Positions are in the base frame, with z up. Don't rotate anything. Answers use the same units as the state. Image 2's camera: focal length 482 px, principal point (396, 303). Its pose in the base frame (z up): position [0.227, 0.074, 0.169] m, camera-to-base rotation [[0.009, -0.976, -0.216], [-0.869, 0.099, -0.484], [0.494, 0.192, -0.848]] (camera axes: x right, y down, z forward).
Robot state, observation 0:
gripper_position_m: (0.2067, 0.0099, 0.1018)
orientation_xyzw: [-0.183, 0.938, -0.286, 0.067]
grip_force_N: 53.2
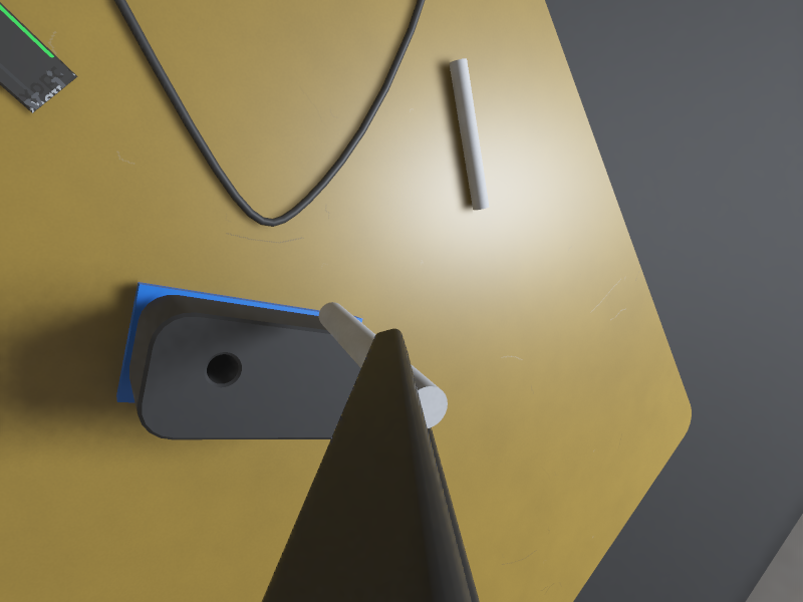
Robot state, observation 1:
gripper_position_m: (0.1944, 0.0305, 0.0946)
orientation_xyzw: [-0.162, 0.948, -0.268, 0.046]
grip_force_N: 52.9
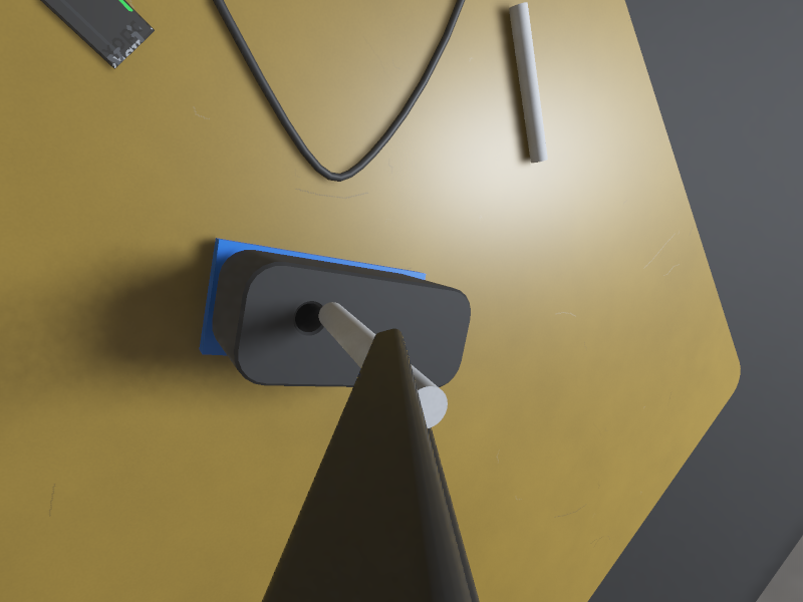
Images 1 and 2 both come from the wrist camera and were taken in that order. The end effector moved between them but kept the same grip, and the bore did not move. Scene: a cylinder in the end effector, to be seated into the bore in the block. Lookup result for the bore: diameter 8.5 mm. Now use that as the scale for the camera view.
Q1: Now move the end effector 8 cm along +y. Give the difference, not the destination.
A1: (0.0000, 0.0800, 0.0000)
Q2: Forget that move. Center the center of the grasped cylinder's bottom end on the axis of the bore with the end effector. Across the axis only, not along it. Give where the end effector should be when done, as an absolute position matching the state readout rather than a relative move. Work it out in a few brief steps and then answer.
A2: Now at (0.1944, 0.0305, 0.0946)
Move by (-0.0014, 0.0047, 0.0000)
x: 0.1944 - 0.0014 = 0.1930
y: 0.0305 + 0.0047 = 0.0352
z: 0.0946 + 0.0000 = 0.0946
So: (0.1930, 0.0352, 0.0946)
